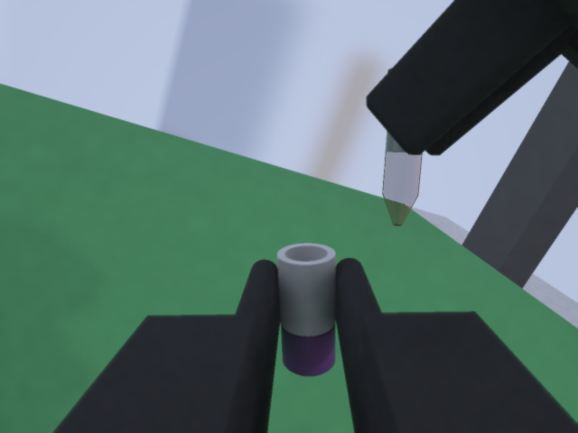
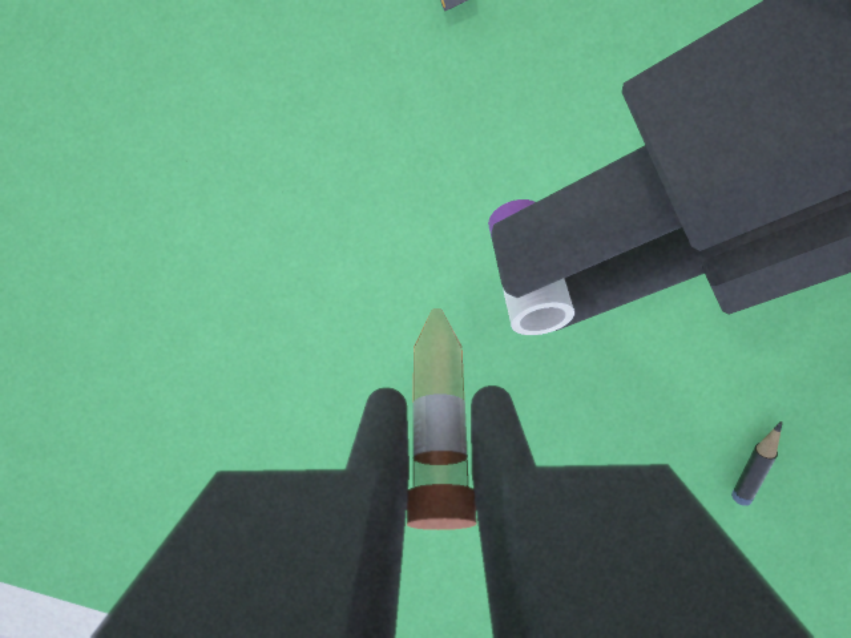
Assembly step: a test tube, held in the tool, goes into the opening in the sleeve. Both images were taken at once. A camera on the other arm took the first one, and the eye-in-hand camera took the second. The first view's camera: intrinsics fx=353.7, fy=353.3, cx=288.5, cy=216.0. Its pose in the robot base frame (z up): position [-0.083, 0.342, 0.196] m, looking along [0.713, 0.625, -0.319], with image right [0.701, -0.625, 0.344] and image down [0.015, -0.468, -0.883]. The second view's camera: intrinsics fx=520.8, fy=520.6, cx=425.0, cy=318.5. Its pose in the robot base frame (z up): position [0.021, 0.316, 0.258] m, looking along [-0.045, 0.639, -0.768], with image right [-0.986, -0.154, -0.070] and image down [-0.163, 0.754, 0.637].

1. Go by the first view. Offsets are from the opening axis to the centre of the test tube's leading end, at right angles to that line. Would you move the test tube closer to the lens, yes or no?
Yes
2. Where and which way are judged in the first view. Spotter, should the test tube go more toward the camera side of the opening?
Yes
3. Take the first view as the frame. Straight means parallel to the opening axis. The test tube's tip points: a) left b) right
a
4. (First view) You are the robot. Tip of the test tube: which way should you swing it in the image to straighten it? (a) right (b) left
a
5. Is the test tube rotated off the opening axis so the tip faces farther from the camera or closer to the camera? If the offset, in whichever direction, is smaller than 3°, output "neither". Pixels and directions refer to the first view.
Closer
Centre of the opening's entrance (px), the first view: [306, 253]
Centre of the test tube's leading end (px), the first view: [397, 225]
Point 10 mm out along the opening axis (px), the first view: [305, 216]
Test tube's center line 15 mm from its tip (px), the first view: [401, 173]
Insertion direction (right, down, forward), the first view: [0.04, 0.96, 0.27]
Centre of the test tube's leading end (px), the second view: [436, 311]
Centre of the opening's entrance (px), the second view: [542, 319]
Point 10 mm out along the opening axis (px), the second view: [552, 356]
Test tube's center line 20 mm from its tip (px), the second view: [438, 398]
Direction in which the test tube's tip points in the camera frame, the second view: [-0.01, -0.86, 0.50]
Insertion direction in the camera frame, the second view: [-0.12, -0.86, 0.50]
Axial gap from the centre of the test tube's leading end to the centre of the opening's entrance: 3 mm
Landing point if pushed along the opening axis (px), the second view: [435, 299]
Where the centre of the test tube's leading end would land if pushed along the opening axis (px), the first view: [397, 234]
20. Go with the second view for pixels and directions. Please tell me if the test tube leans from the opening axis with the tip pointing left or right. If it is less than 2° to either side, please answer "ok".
Right
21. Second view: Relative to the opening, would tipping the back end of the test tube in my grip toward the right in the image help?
Yes
